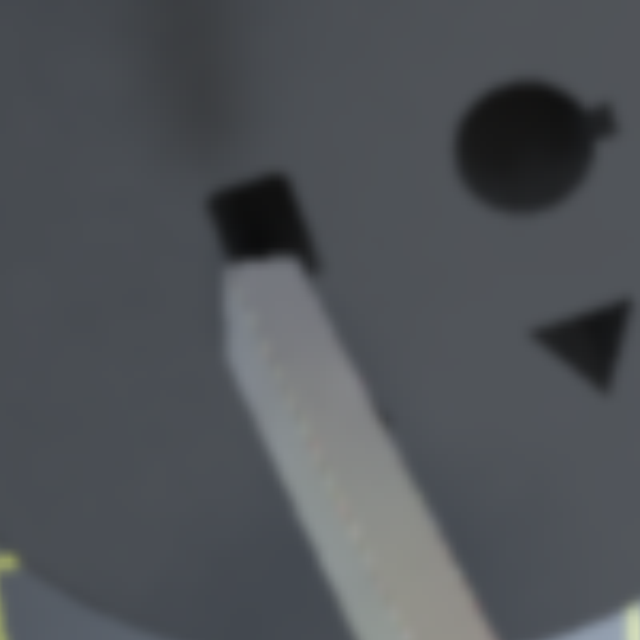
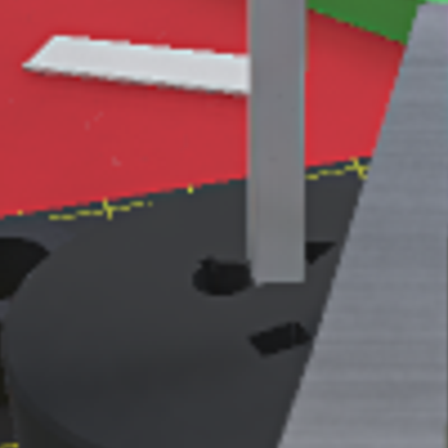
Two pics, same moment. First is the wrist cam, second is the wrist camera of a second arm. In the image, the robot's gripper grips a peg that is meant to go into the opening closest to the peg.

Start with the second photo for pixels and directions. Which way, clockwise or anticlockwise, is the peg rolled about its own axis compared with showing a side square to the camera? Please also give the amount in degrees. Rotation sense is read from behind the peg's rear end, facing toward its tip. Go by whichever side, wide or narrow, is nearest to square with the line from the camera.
Can't tell exactly from this view: probably between 11° clockwise and 26° anticlockwise. A closer look or another angle would help.

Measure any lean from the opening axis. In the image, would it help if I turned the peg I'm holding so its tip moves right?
Yes

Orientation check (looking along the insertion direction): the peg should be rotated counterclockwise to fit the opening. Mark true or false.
True

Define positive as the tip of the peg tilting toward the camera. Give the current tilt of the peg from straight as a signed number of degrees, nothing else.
12

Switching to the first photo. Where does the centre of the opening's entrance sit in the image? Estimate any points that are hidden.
(264, 235)

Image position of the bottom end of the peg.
(262, 310)

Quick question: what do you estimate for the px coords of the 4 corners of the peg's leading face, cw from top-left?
(224, 266), (297, 257), (298, 353), (226, 363)

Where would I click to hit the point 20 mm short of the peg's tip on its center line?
(330, 448)

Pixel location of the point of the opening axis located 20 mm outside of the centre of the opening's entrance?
(275, 345)

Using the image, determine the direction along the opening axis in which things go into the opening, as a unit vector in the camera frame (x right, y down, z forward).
[-0.10, -0.50, 0.86]

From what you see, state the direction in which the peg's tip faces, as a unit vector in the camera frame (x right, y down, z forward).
[-0.30, -0.56, 0.77]

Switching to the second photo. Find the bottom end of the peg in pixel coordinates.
(277, 276)

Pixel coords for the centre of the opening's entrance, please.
(279, 338)

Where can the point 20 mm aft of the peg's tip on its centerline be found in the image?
(276, 160)

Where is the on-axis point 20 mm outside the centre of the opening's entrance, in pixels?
(271, 238)

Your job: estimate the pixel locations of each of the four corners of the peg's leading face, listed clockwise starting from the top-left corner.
(249, 271), (299, 268), (305, 280), (254, 283)

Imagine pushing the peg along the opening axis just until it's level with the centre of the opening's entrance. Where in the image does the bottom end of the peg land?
(282, 340)

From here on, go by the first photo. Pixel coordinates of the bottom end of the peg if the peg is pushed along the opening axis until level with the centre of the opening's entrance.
(255, 240)

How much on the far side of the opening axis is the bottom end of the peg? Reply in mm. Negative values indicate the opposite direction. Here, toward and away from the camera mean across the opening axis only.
0

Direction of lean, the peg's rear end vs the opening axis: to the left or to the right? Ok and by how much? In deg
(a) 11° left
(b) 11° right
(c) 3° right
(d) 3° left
b

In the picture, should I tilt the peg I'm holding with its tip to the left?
No
